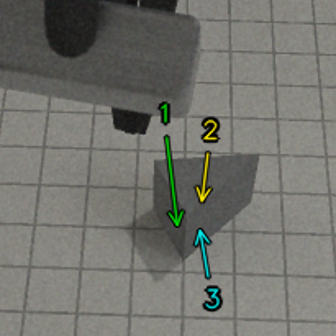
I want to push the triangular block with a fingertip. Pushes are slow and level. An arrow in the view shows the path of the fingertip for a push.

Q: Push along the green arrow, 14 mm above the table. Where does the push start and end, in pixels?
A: From [166, 137] to [177, 225]

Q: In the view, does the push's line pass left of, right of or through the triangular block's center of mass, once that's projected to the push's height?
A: Left of it

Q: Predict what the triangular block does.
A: It slides, and turns counterclockwise by about 55° (seen from above).
